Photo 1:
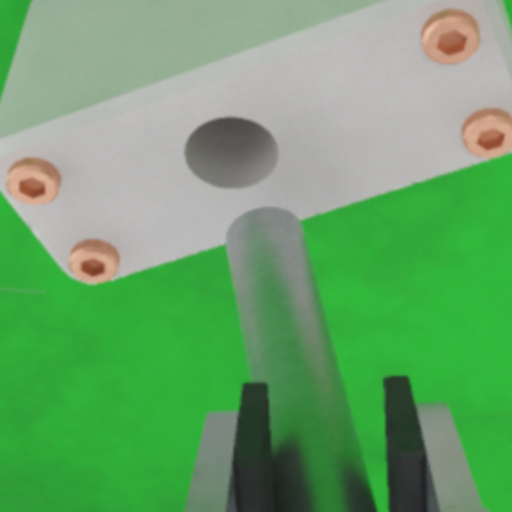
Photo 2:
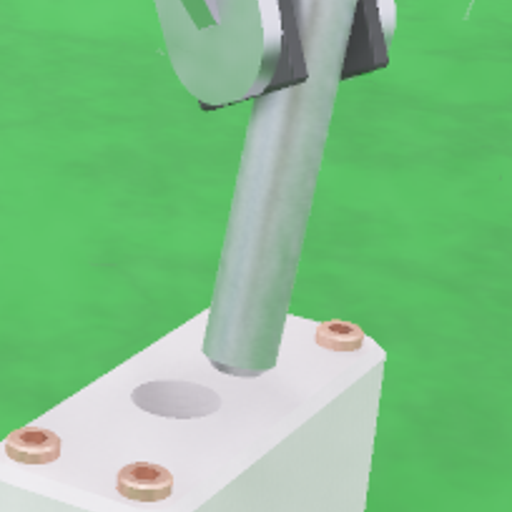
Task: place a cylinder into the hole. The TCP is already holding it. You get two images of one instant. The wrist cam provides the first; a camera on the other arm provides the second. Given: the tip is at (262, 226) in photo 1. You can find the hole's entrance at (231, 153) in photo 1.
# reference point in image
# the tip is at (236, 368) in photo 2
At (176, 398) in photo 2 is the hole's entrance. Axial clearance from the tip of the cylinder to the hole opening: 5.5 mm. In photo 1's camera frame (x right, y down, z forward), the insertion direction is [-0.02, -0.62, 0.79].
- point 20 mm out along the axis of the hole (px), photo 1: (226, 286)
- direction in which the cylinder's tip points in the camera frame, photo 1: [-0.17, -0.60, 0.78]
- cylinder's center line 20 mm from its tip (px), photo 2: (272, 197)
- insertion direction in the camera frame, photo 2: [-0.06, 0.89, 0.45]
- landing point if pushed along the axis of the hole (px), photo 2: (231, 412)
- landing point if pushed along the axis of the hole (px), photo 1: (262, 193)
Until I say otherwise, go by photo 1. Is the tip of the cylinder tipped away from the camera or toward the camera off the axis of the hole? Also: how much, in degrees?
1 degree away
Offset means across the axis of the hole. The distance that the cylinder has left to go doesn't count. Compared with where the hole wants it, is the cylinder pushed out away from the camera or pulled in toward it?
Pushed out
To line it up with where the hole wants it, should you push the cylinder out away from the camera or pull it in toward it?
Pull in
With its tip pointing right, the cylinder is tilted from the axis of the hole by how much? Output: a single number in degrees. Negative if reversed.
-9
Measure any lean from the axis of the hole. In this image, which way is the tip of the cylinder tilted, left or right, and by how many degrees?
Left, 9 degrees
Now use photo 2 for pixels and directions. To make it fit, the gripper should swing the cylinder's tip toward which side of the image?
Right
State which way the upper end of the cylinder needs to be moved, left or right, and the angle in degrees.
Left, 6 degrees
